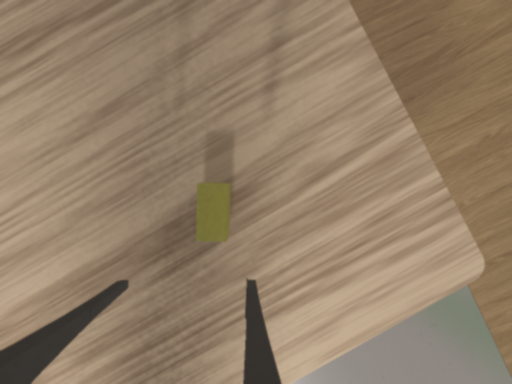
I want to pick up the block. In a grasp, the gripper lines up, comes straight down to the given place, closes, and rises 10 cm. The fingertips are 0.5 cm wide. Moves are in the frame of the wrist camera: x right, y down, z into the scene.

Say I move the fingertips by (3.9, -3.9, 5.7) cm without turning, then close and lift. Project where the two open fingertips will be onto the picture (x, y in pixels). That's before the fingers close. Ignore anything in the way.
(218, 203) and (301, 203)

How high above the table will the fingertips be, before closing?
0.7 cm

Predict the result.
A finger hits the block on the way in.

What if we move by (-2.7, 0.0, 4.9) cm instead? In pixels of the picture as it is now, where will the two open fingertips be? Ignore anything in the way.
(125, 258) and (212, 258)

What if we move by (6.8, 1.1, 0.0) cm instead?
(258, 304) and (375, 303)

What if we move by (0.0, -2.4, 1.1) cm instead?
(138, 234) and (247, 234)

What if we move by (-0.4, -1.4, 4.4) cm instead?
(155, 241) and (243, 240)

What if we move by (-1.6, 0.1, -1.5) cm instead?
(76, 298) and (210, 297)
